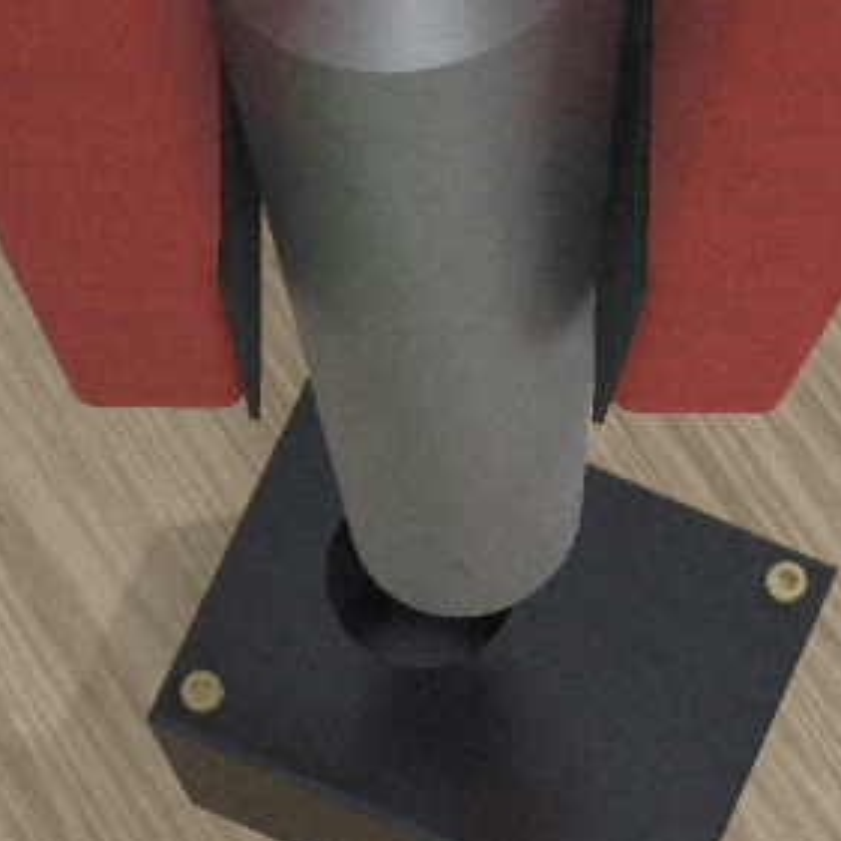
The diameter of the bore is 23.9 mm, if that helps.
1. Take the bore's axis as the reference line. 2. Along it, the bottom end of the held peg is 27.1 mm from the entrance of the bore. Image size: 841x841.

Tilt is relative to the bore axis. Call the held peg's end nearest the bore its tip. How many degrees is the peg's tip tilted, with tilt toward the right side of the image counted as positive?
6°
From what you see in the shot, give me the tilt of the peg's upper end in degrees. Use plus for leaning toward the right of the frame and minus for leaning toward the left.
-6°
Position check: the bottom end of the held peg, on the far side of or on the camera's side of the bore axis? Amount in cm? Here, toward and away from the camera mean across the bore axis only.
0.7 cm to the camera's side
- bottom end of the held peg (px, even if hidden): (465, 515)
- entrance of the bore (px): (422, 573)
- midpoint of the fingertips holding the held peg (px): (428, 260)
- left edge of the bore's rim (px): (325, 566)
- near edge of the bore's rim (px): (415, 667)
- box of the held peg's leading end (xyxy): [371, 425, 560, 606]
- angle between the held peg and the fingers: 9 deg
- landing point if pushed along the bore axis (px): (453, 631)
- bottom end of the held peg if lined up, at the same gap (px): (427, 445)
